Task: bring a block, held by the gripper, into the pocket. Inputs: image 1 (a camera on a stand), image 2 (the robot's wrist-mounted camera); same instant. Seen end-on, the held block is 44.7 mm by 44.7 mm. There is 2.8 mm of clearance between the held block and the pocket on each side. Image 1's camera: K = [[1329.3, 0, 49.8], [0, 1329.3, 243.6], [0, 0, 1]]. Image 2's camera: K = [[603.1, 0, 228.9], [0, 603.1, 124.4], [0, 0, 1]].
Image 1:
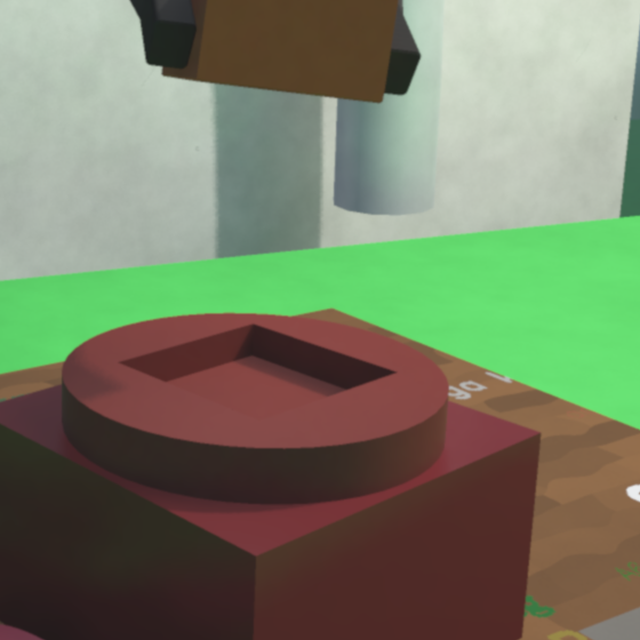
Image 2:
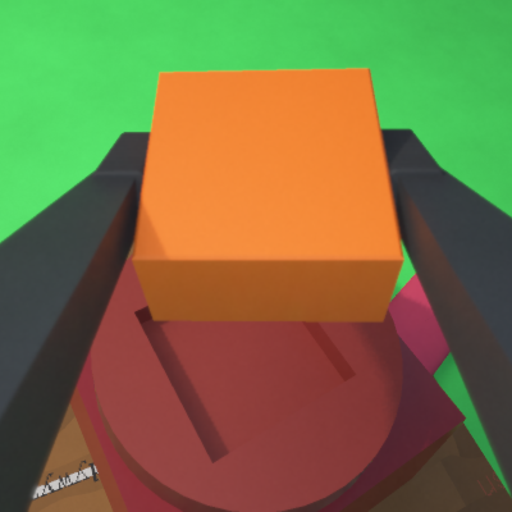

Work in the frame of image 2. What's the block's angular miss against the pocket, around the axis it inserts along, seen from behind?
32 degrees clockwise

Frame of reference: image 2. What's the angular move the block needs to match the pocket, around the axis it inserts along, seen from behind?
32 degrees counterclockwise

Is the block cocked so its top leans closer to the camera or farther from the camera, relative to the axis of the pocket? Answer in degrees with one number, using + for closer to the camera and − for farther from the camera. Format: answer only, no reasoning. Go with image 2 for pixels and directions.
7

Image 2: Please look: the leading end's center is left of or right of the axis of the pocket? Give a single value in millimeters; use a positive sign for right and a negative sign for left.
-0.6

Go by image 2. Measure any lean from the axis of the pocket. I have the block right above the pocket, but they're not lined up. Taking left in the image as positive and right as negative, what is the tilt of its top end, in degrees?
7°

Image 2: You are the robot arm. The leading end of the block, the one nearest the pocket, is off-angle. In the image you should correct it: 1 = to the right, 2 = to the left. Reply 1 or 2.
2

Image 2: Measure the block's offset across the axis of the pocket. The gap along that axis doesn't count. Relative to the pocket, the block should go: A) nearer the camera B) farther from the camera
B

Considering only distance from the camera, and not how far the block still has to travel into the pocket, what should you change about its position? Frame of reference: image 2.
Move it farther from the camera
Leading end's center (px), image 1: (265, 89)
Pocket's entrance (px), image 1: (256, 367)
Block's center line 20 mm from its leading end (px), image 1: (276, 8)
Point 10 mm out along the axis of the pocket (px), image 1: (257, 330)
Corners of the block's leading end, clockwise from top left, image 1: (163, 76), (323, 95), (379, 103), (198, 81)
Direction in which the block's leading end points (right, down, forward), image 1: [-0.12, 0.98, 0.14]
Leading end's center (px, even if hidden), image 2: (265, 224)
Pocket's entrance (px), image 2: (242, 342)
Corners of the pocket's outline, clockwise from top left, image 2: (134, 312), (265, 250), (356, 374), (212, 463)
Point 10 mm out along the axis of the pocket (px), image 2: (246, 326)
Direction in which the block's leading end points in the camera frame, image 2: [0.05, 0.65, 0.75]
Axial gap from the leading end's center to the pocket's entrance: 70.3 mm
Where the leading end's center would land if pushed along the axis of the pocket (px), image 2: (235, 368)
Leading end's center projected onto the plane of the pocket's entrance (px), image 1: (256, 356)
